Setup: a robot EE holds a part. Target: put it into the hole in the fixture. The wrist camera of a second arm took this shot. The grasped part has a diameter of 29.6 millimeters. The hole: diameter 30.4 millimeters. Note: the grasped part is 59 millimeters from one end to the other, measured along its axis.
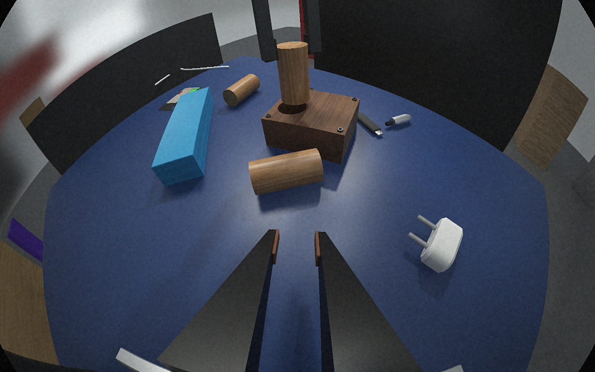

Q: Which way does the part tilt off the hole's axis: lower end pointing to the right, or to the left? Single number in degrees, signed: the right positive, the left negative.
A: 0
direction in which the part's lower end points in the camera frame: [0.06, 0.62, 0.78]
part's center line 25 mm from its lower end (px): (293, 76)
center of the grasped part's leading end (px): (295, 98)
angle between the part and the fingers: 4°
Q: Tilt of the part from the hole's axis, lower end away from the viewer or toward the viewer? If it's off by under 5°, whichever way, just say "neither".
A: neither
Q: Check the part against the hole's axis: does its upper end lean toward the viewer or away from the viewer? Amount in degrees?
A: 0°
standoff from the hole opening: 7 mm
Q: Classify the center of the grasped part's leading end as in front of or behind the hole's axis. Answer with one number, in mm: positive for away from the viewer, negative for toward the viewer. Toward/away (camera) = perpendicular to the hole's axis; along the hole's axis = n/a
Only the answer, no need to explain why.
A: 5
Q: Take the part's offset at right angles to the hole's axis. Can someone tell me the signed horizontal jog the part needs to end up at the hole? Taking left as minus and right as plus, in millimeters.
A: -5 mm
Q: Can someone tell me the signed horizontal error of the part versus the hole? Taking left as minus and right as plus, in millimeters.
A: +5 mm
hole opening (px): (292, 106)
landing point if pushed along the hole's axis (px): (296, 104)
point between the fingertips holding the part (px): (292, 56)
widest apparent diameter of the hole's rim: 29 px
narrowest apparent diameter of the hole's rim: 14 px
